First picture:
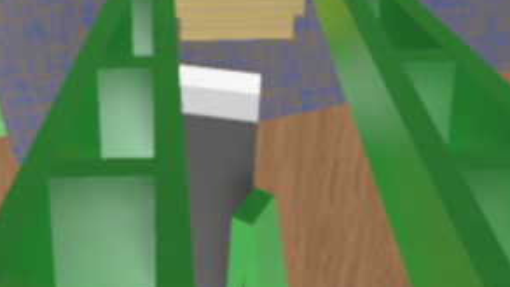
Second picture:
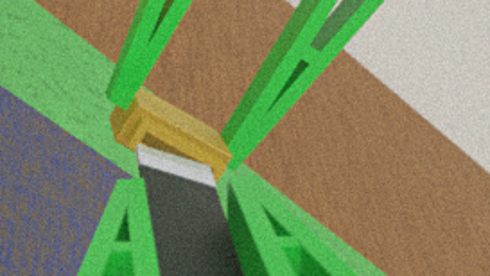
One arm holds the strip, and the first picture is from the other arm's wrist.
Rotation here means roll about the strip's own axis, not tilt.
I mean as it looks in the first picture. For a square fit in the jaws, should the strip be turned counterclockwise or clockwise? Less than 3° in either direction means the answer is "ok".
Clockwise
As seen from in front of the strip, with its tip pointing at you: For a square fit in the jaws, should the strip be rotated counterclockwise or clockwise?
Clockwise
